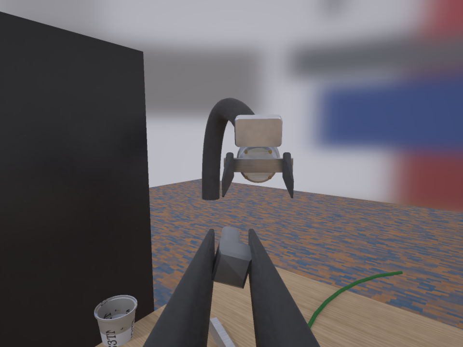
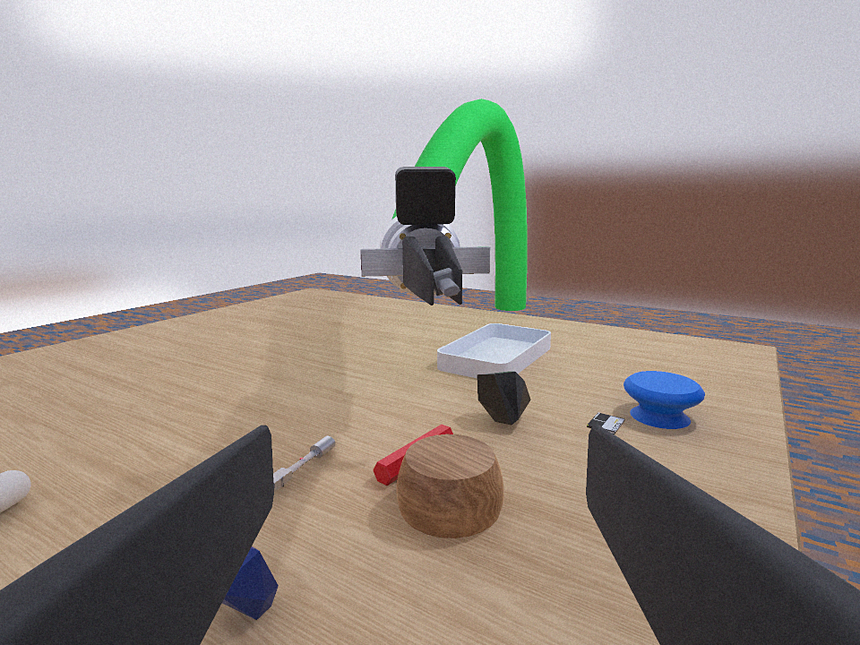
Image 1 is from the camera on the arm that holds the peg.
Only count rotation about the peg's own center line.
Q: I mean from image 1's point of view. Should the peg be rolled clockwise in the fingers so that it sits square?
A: no
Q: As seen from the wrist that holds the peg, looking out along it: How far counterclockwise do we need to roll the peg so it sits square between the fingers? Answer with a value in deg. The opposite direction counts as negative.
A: +15.7
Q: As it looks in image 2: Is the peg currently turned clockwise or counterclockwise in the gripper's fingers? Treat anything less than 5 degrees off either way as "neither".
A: counterclockwise
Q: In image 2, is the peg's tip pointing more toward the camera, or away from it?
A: toward
